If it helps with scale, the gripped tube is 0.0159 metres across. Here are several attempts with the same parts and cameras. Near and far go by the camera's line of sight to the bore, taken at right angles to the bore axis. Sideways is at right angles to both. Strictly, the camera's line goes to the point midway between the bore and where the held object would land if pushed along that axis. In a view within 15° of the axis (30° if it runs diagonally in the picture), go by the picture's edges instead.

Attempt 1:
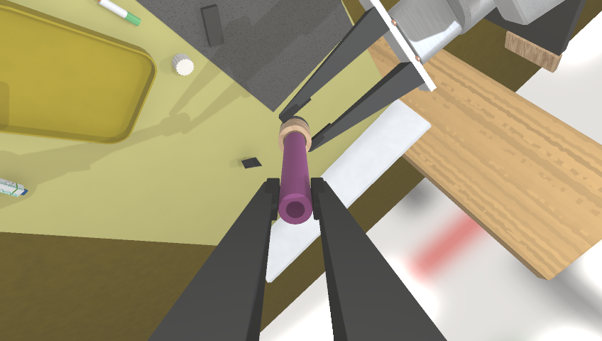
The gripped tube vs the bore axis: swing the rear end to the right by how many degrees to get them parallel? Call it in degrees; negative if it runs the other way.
0.0
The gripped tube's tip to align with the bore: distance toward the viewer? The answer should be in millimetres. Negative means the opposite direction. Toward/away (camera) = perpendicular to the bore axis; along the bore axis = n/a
0.0
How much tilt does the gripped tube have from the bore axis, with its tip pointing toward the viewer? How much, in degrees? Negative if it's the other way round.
0.0
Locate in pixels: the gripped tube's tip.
(294, 141)
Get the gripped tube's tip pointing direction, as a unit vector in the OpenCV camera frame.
[-0.02, -0.36, 0.93]

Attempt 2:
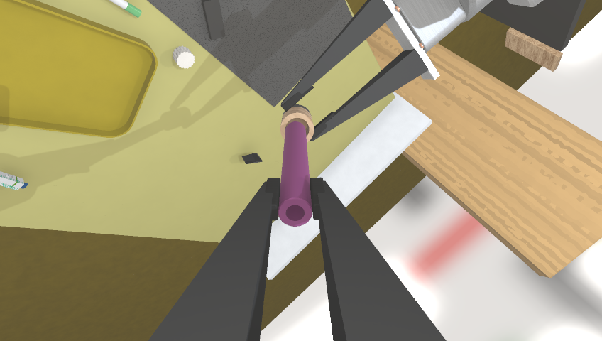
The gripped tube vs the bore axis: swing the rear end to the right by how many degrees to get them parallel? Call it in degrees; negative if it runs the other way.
0.4
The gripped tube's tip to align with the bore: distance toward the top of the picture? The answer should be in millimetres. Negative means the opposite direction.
1.2
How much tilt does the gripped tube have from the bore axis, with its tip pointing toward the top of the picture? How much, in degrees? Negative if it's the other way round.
5.3
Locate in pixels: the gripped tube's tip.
(295, 131)
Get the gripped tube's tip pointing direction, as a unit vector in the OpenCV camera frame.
[-0.01, -0.45, 0.90]

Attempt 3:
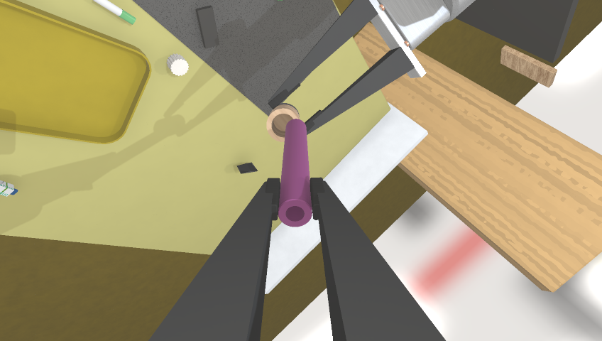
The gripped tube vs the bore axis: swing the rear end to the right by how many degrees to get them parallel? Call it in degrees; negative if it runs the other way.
0.6
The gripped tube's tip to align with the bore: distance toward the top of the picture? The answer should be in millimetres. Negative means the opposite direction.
2.2
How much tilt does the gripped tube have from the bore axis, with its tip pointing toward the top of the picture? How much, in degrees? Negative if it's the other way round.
9.7
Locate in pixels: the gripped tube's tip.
(296, 128)
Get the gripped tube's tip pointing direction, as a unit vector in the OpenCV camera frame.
[-0.01, -0.47, 0.88]

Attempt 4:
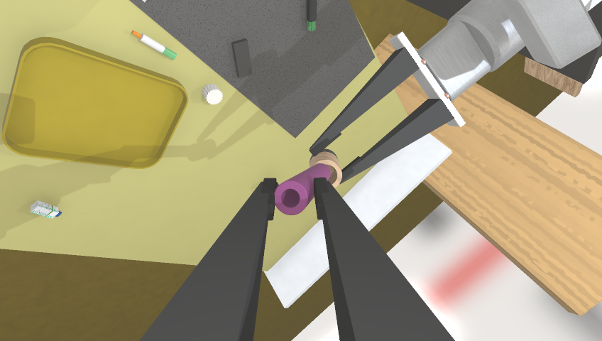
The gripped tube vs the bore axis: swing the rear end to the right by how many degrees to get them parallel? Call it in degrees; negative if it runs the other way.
7.2
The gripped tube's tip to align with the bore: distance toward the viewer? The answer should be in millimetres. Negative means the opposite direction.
-3.1
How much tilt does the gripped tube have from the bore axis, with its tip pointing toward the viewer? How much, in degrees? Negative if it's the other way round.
-13.1
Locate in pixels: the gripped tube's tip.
(320, 173)
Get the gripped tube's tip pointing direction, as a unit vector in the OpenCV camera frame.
[0.18, -0.09, 0.98]

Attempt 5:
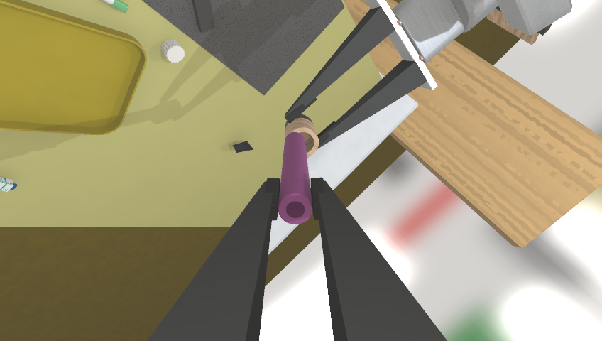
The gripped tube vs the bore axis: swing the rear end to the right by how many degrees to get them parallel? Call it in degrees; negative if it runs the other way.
2.4
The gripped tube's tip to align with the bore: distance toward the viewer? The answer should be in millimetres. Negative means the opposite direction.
-3.7
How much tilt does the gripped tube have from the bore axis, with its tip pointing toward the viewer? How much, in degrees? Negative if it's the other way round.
-5.4
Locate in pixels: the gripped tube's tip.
(294, 141)
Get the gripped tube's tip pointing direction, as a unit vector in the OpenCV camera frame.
[-0.02, -0.36, 0.93]

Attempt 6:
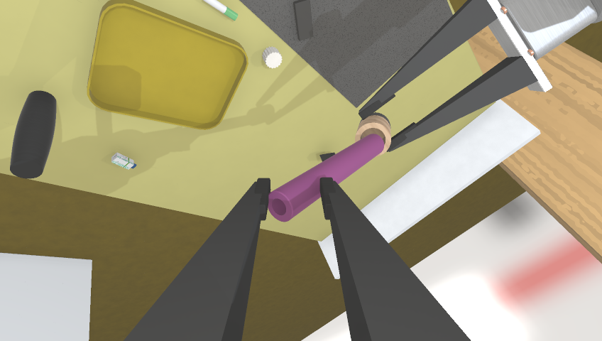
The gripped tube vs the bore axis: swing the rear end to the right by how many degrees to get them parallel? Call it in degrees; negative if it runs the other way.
20.8
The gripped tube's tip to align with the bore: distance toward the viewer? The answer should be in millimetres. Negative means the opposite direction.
2.2
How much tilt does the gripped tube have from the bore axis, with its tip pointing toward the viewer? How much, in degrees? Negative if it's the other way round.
2.1
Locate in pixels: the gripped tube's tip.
(373, 144)
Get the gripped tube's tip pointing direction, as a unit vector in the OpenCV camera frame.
[0.57, -0.32, 0.75]

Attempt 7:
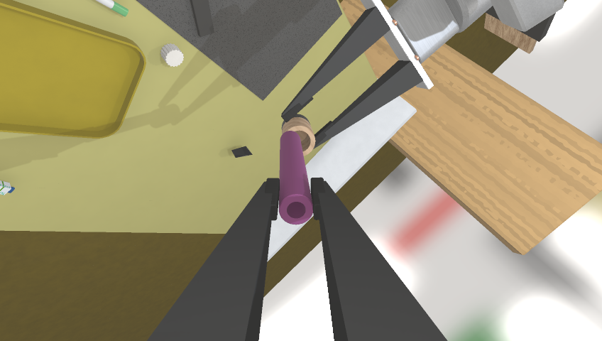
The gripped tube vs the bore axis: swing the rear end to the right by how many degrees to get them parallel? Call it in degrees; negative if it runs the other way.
0.9
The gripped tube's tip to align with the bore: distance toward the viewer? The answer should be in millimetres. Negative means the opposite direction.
-3.7
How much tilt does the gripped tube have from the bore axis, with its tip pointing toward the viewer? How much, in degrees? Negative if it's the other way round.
-2.8
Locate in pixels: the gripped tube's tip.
(290, 140)
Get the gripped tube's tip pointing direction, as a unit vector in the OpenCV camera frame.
[-0.06, -0.37, 0.93]

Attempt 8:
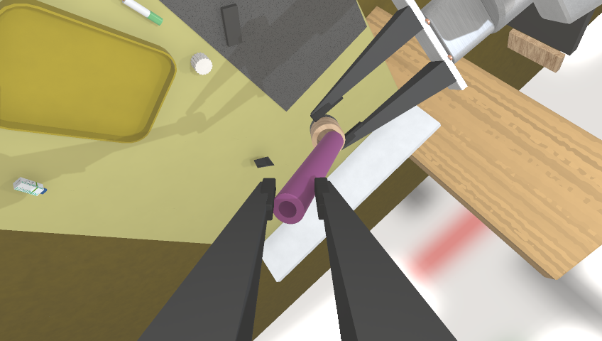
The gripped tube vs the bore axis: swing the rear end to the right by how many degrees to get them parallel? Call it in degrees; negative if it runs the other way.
16.4
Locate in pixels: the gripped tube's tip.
(333, 141)
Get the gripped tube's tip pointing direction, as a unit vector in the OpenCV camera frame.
[0.28, -0.36, 0.89]
